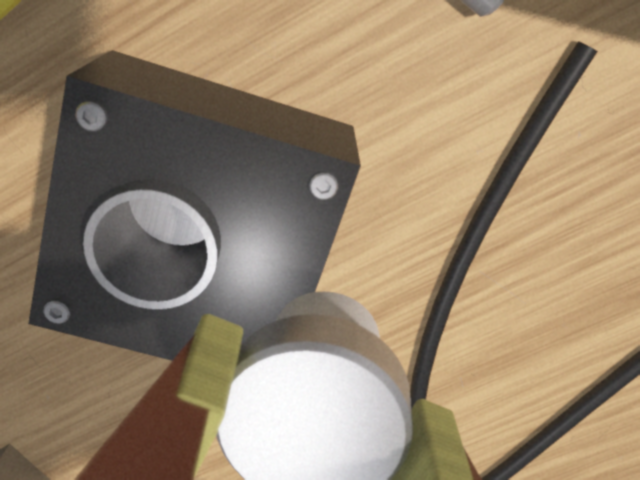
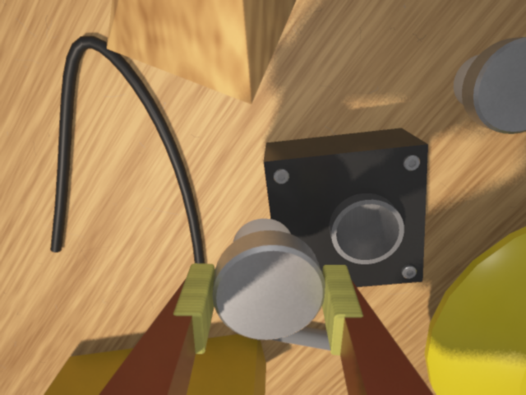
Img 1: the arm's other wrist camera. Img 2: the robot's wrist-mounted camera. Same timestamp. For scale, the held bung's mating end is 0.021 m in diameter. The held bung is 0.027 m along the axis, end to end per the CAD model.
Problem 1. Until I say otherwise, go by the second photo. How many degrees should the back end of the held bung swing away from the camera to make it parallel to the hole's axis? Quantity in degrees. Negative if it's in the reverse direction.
-2

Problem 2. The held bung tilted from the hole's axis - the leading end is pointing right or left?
left

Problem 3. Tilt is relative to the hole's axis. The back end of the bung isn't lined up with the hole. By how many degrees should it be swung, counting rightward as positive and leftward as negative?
-6°
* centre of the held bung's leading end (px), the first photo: (325, 339)
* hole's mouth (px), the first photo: (150, 252)
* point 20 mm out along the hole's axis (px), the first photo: (121, 307)
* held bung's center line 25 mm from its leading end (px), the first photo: (311, 425)
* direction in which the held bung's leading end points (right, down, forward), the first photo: [0.09, -0.37, 0.92]
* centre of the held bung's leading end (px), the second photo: (263, 246)
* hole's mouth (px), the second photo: (367, 233)
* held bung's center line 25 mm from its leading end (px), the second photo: (269, 293)
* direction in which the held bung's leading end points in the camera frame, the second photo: [-0.09, -0.37, 0.92]
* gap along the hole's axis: 8.3 mm
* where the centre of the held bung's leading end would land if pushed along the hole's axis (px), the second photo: (264, 234)
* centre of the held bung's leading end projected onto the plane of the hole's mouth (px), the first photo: (325, 315)

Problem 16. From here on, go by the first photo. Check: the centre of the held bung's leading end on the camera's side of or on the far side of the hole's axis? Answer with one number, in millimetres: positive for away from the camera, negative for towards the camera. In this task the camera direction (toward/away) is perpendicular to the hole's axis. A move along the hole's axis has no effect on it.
+5.6

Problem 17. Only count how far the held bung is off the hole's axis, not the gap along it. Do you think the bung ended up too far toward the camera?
No
